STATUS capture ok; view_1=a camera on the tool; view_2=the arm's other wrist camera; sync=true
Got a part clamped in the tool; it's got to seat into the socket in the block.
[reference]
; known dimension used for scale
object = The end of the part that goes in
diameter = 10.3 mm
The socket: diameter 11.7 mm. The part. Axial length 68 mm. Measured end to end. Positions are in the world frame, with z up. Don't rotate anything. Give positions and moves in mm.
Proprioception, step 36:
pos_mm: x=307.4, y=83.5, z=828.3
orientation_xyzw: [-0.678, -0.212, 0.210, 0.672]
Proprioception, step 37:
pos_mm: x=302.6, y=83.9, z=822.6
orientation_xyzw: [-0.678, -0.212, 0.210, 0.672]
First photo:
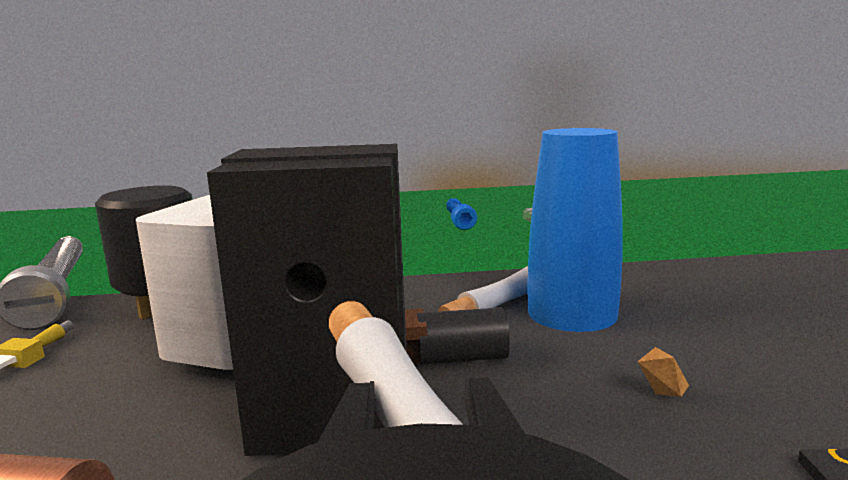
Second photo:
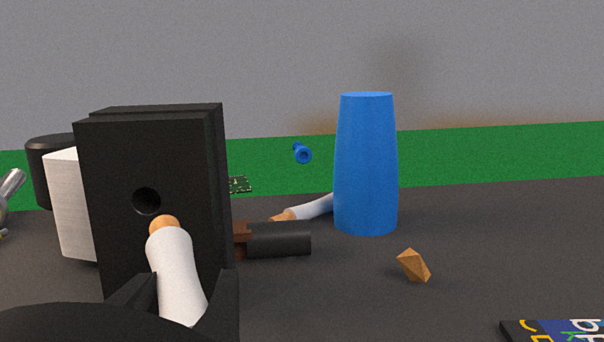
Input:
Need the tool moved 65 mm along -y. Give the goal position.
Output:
x=302.6, y=18.9, z=822.6
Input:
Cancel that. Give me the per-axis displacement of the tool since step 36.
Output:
x=-4.8, y=0.4, z=-5.7
